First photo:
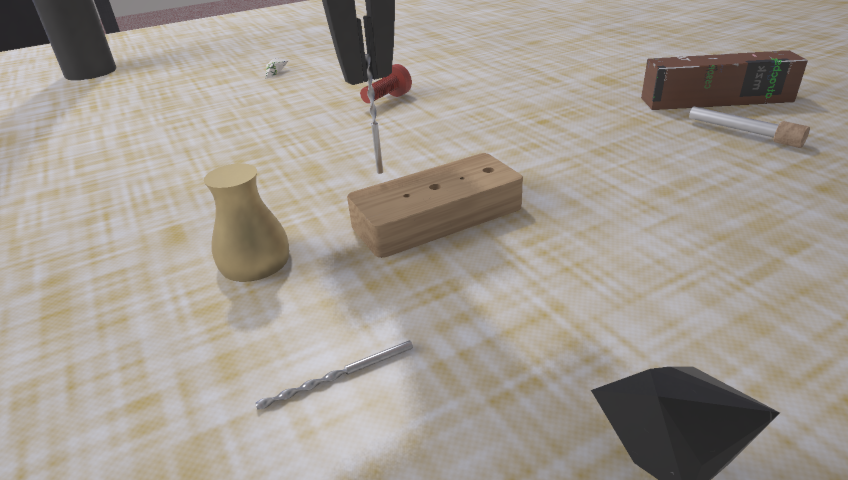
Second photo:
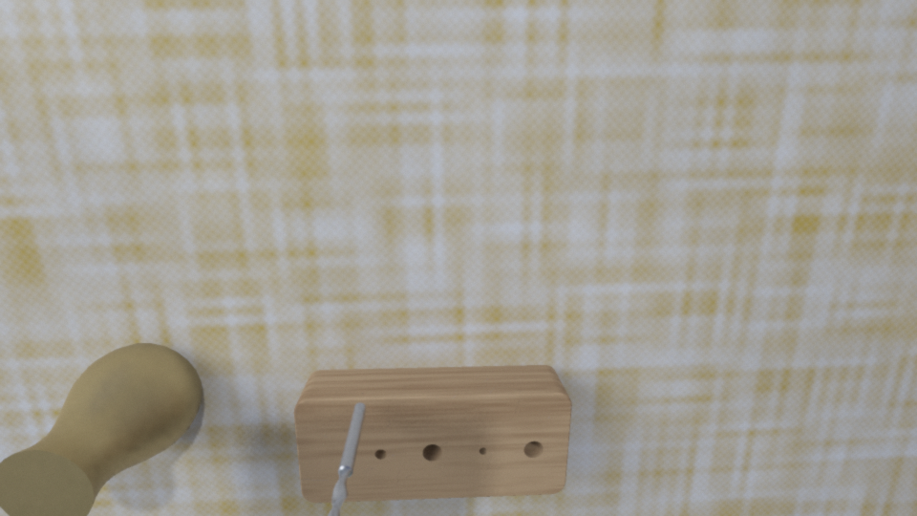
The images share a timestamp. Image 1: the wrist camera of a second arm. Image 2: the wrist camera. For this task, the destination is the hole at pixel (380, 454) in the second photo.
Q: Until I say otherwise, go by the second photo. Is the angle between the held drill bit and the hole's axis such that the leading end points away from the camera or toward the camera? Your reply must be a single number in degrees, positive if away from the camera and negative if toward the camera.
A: 0

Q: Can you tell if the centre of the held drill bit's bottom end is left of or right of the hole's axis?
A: left

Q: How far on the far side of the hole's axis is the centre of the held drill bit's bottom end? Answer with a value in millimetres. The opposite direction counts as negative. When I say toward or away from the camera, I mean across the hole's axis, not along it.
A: -18.1
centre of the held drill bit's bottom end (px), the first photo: (380, 172)
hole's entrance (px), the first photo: (406, 195)
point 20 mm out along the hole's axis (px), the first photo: (403, 157)
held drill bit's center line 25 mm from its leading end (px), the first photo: (374, 124)
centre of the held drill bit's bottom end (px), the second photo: (360, 407)
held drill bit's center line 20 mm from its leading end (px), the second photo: (349, 455)
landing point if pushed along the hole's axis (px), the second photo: (362, 397)
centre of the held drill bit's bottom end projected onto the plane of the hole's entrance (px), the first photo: (381, 182)

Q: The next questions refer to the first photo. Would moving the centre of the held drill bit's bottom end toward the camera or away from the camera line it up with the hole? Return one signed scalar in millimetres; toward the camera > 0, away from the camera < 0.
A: 16.1

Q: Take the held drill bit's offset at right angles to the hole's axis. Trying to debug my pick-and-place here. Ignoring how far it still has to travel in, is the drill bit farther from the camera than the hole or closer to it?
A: Farther
